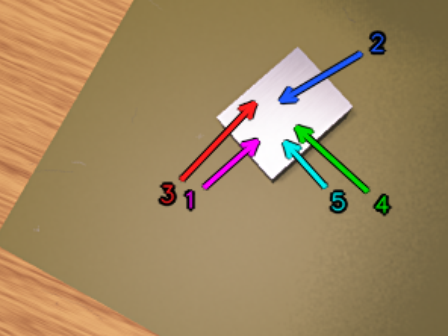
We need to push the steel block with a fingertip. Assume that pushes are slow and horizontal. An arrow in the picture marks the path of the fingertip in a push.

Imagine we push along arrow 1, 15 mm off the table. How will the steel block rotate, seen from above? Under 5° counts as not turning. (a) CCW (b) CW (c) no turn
c
